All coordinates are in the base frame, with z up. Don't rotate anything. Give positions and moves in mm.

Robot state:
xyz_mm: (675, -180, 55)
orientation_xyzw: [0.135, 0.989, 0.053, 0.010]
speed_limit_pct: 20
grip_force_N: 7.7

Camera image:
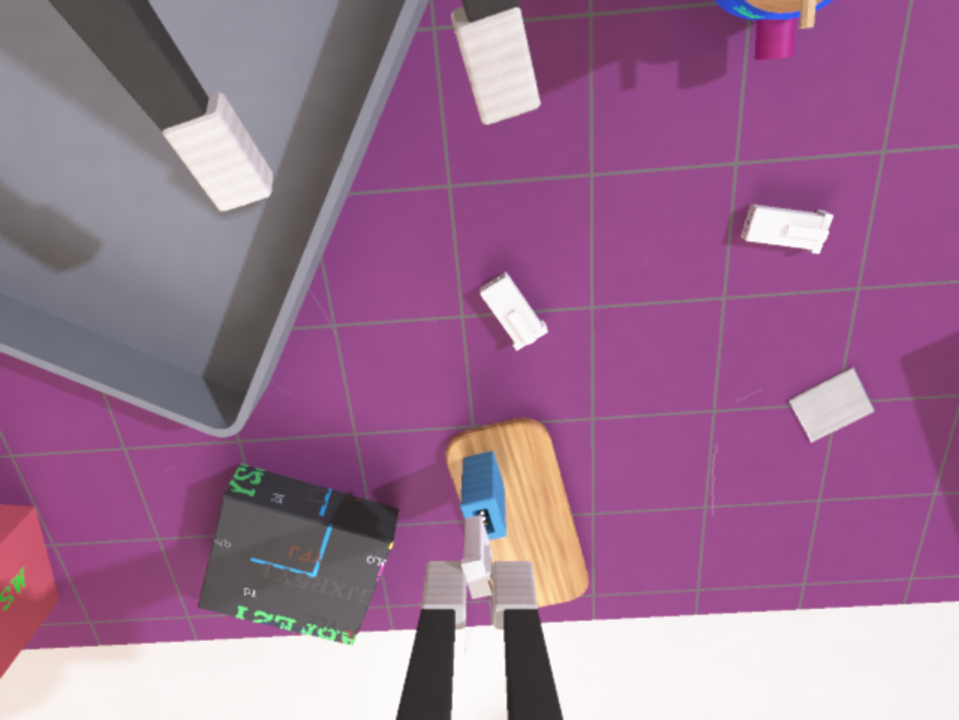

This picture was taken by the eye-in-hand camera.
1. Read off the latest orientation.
[0.135, 0.989, 0.053, 0.010]
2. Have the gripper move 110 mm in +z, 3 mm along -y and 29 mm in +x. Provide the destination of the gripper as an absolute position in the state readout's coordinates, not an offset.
(704, -183, 165)
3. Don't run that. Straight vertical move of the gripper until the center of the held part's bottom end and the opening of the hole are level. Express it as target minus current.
(0, 0, -11)
